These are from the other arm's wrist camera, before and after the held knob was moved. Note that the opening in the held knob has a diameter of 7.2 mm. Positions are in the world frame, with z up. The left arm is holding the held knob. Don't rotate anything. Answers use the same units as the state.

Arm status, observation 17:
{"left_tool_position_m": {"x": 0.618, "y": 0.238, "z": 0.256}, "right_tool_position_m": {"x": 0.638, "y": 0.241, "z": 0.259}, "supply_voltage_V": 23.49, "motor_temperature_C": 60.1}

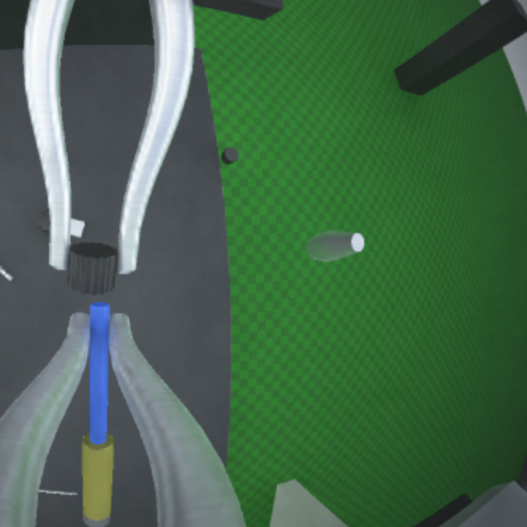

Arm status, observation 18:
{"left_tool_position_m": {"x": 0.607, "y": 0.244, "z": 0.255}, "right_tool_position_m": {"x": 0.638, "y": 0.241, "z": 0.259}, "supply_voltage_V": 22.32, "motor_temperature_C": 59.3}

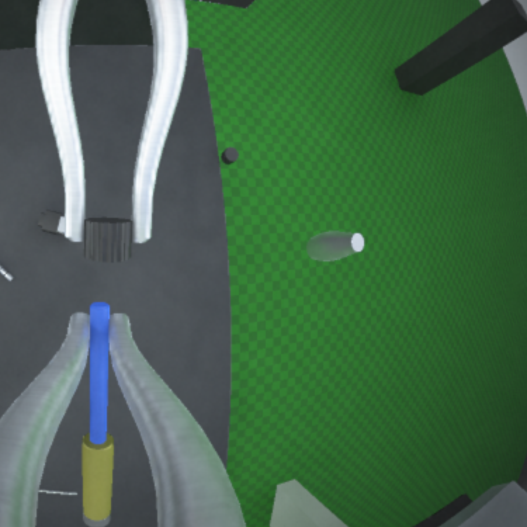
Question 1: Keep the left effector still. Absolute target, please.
{"x": 0.607, "y": 0.244, "z": 0.255}
